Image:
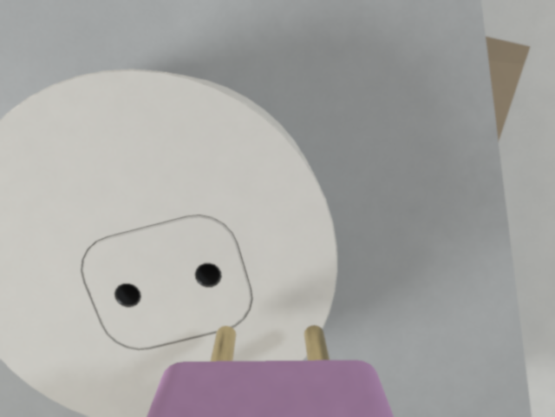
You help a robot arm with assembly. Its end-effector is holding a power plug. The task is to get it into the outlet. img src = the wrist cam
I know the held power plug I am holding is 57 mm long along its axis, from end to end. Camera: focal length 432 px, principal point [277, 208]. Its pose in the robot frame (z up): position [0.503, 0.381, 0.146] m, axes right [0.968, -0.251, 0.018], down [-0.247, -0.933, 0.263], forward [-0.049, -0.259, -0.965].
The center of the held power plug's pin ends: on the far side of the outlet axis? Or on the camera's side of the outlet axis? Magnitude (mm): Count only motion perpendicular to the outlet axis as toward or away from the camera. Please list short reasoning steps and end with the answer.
Tip at [270, 333], outlet at [167, 285]
Gap along the axis ≈ 6.2 mm
Pushed straight in, it lands at [270, 318]
Its miss has a component of 11.1 px away from the camera
Scale that way ≈ 3.97 px/mm
Offset = 11.1 / 3.97 = 2.8 mm
Answer: far side, 2.8 mm
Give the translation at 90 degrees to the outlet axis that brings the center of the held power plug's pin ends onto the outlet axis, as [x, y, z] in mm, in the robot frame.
[-20.1, 14.1, 0.0]
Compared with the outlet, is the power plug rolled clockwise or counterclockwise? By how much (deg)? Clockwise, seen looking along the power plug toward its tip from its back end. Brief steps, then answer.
Across its tip, its midline runs from [216, 333] to [323, 332]
Matched to the outlet, that would run from [219, 345] to [321, 320]
So it's rolled about 15° clockwise
Answer: clockwise, 15°
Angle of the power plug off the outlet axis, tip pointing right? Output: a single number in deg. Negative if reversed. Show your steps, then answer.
Tip at [270, 333]
20 mm back along its center line: [270, 395]
If it were straight, that would be at [270, 395]
The difference has a component of 0.0 px left
At about 5.72 px/mm, that's 0.0 / 5.72 = 0.0 mm
Its back end leans asin(0.0 / 20) = 0° that way
Answer: 0
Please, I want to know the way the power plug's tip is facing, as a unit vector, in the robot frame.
[0.00, 0.00, -1.00]
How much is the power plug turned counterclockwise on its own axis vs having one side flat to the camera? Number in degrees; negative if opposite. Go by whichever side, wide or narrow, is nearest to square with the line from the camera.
0
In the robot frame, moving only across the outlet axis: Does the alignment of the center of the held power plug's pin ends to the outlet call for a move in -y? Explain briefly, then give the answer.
Move right ≈ -24.4 mm, along [0.88, -0.48, 0.00]
Move away from the camera ≈ -2.8 mm, along [-0.48, -0.88, 0.00]
y: -24.4 × -0.48 + -2.8 × -0.88 = 14.2 mm
Answer: no
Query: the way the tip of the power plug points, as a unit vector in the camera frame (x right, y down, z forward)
[-0.02, -0.26, 0.96]
